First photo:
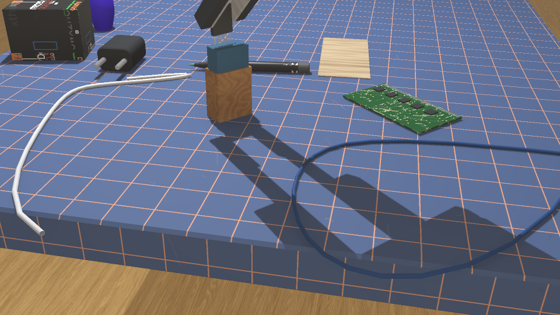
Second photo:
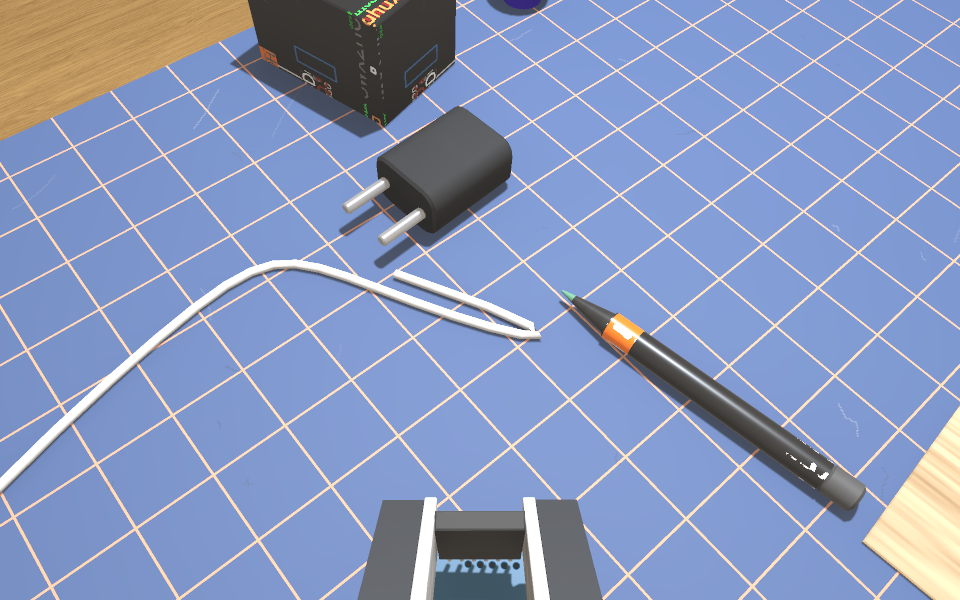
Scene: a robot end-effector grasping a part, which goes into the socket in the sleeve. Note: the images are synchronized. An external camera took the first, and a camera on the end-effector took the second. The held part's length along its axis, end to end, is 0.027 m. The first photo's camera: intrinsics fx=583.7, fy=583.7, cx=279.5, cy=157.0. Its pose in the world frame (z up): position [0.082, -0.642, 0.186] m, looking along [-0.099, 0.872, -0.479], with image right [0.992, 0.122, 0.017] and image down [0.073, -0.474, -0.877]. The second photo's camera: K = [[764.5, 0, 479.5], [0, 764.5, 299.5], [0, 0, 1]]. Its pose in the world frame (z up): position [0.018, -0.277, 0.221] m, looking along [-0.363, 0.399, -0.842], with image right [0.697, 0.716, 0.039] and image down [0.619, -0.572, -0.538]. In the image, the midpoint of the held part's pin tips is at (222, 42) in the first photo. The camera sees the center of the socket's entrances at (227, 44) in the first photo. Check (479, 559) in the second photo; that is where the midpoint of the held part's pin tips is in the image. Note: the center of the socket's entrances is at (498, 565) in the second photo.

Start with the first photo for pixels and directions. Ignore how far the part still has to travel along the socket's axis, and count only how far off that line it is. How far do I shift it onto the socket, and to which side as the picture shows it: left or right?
4 mm to the right
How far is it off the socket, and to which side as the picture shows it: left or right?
4 mm to the left
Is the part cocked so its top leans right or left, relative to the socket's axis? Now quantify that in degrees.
2° left
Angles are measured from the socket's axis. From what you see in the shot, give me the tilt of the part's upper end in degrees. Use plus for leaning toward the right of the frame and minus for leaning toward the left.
-2°
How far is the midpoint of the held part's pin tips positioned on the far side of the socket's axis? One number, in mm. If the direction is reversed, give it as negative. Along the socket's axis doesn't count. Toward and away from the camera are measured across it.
-2
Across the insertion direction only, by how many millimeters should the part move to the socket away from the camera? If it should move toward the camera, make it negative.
+2 mm
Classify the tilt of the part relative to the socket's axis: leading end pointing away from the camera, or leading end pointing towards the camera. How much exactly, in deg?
1° away
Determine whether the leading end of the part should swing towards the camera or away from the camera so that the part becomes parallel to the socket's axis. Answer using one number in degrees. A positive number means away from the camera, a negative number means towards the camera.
-1
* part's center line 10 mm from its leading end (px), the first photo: (221, 28)
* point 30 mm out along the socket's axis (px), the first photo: (226, 2)
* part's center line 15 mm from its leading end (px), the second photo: (479, 539)
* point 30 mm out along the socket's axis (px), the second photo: (508, 523)
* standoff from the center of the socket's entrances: 2 mm
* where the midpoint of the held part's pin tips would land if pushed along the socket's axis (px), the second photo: (479, 561)
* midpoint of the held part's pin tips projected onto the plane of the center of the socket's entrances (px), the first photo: (222, 45)
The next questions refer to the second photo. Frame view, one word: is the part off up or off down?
up
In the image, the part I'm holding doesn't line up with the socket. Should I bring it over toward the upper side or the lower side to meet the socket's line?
lower
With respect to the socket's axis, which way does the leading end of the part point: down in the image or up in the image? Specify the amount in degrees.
0°
